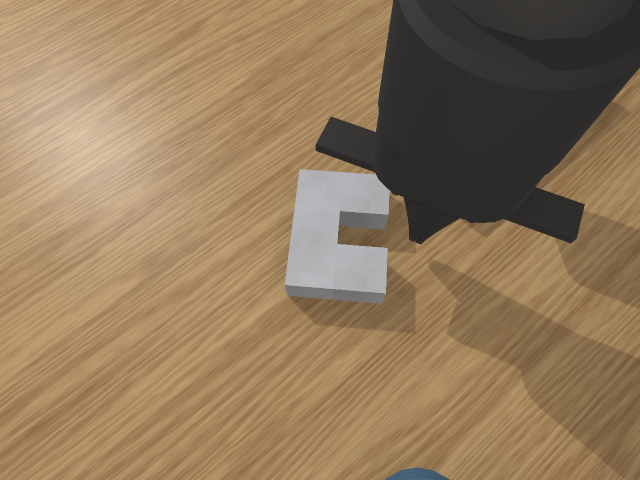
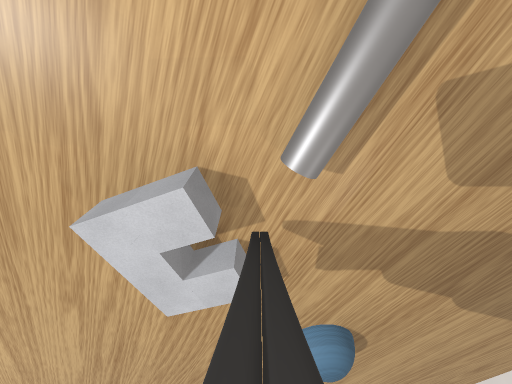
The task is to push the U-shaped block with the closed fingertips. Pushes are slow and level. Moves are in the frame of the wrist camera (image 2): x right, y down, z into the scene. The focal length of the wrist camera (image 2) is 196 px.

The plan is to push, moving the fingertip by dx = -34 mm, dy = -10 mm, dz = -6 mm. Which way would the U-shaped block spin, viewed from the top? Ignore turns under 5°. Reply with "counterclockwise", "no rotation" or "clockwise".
counterclockwise

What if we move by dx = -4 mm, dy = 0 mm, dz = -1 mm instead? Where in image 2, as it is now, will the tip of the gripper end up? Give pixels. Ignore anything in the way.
(252, 235)

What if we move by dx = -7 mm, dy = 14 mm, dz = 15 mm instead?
(247, 254)

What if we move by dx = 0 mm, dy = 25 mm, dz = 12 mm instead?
(259, 275)

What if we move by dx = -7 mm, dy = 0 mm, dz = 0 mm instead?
(245, 234)
